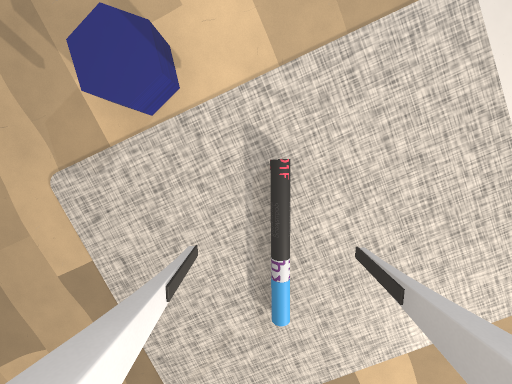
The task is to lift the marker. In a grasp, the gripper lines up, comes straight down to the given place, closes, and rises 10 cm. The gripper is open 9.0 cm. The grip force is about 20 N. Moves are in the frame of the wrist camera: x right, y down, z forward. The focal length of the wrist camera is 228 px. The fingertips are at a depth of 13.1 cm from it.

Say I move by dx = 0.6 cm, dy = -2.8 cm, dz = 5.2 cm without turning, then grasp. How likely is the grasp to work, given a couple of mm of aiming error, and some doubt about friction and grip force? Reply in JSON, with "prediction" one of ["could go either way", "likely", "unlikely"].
{"prediction": "could go either way"}

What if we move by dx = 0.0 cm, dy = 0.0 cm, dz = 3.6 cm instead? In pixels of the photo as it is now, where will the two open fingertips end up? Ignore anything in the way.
[210, 237] and [333, 238]

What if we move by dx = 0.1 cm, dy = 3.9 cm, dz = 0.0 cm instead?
[199, 318] and [356, 320]

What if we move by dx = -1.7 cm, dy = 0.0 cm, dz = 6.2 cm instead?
[196, 231] and [302, 232]

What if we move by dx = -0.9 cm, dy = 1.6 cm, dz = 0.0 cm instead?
[182, 277] and [339, 279]

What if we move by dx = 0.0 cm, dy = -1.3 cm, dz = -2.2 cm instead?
[186, 235] and [375, 237]

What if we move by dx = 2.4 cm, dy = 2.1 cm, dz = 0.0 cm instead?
[239, 286] and [396, 288]

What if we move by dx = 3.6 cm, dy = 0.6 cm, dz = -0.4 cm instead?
[261, 263] and [423, 264]

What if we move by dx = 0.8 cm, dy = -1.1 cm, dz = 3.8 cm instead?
[222, 222] and [343, 223]
